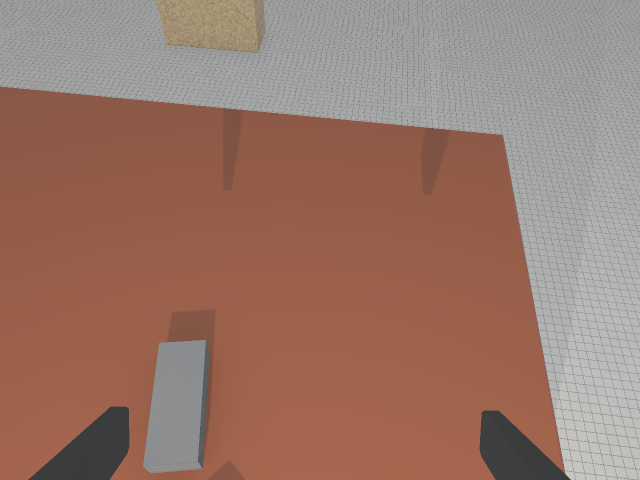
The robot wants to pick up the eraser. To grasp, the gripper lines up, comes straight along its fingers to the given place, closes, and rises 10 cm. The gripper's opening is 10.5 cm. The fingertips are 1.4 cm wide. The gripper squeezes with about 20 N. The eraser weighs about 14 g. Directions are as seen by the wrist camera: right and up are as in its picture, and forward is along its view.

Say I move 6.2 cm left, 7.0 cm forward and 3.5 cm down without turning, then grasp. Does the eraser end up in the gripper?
Yes

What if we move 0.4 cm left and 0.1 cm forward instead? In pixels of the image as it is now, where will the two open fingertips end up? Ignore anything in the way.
(116, 426) and (466, 429)

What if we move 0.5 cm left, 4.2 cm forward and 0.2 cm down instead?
(158, 389) and (431, 392)

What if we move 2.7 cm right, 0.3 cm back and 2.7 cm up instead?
(219, 337) and (576, 342)

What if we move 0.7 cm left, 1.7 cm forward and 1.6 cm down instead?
(126, 455) and (442, 458)

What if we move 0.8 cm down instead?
(129, 455) and (480, 458)

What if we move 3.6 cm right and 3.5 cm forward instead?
(262, 390) and (545, 394)

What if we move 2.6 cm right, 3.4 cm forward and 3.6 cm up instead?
(237, 292) and (521, 297)
